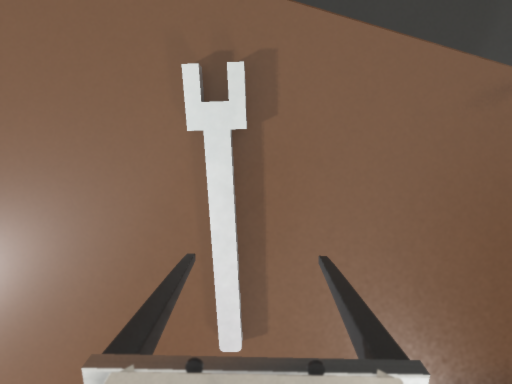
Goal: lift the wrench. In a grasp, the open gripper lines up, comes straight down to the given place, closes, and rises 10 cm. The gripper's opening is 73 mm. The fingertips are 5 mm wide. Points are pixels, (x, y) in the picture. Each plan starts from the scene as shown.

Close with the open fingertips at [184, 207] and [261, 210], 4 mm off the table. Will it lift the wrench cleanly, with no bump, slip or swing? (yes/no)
yes

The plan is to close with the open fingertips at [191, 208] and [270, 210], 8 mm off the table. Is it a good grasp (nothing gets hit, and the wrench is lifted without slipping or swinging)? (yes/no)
yes
